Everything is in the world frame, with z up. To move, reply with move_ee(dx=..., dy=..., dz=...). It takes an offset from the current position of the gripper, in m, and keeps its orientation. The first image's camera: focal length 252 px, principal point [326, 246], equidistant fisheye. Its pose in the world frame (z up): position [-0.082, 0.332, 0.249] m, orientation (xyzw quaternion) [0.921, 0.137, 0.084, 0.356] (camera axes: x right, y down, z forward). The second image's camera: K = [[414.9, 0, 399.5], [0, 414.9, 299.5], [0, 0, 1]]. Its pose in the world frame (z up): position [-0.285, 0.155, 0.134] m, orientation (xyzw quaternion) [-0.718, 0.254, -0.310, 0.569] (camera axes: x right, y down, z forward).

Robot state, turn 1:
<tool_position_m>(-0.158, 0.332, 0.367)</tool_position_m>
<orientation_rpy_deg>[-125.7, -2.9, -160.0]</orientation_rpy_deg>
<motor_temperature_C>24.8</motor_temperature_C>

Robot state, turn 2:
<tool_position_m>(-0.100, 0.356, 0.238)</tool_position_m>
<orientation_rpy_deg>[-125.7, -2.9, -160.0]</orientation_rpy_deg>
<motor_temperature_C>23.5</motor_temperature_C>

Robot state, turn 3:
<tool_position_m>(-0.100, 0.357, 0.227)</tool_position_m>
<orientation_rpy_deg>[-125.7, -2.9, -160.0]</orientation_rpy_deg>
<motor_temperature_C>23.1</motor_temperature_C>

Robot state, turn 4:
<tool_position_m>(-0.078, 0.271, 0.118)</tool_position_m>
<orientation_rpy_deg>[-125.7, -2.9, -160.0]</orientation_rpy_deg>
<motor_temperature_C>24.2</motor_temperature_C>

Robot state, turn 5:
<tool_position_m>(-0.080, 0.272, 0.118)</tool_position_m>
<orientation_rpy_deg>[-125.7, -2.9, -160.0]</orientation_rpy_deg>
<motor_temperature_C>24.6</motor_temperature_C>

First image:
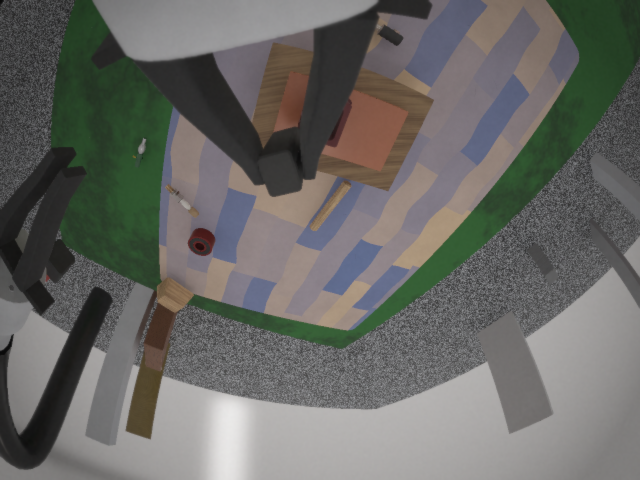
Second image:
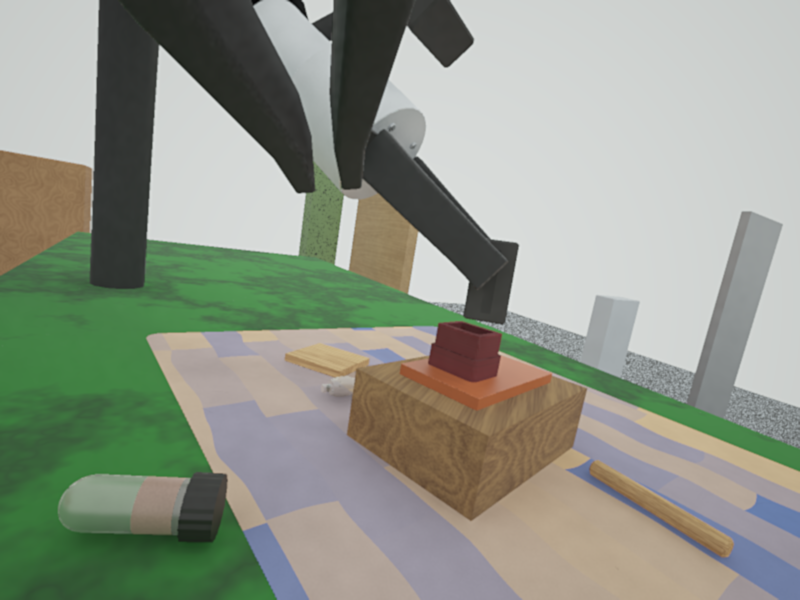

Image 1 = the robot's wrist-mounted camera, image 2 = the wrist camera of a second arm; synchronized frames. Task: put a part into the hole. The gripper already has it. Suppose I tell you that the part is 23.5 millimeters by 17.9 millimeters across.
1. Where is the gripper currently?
(-0.080, 0.272, 0.118)
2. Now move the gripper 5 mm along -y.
move_ee(dx=0.000, dy=-0.005, dz=0.000)
